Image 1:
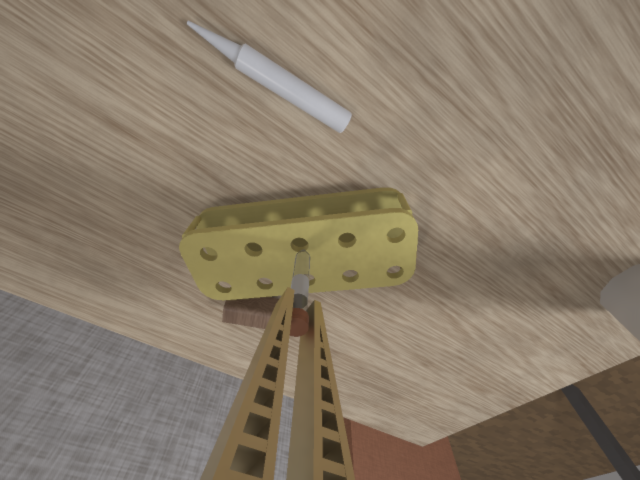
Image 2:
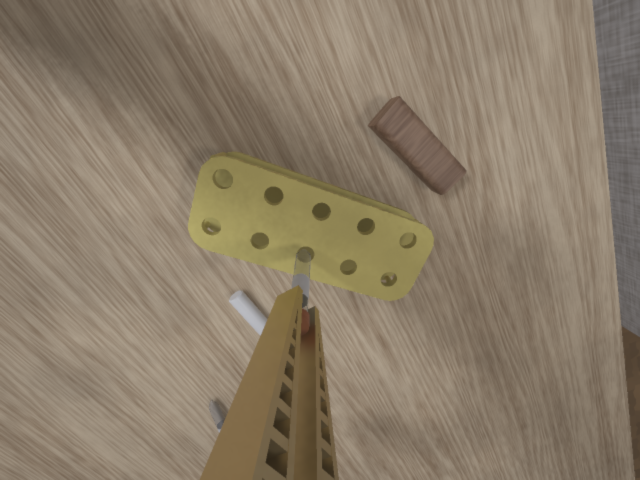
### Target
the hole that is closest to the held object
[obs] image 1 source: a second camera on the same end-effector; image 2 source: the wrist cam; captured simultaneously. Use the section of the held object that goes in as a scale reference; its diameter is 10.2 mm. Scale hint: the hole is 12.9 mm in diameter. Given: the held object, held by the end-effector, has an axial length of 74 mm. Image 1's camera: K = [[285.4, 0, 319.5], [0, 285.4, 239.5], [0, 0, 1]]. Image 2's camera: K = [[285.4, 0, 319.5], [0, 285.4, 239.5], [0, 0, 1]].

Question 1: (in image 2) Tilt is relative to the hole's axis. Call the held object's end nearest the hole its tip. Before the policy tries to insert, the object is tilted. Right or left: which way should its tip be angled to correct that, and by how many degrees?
Left, 4 degrees

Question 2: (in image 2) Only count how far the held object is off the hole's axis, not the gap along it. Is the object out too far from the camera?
No

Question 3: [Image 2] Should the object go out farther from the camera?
Yes

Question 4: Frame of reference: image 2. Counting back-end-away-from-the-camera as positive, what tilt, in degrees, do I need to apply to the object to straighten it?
-6 degrees

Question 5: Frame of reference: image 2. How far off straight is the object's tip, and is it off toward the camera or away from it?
6°, toward the camera
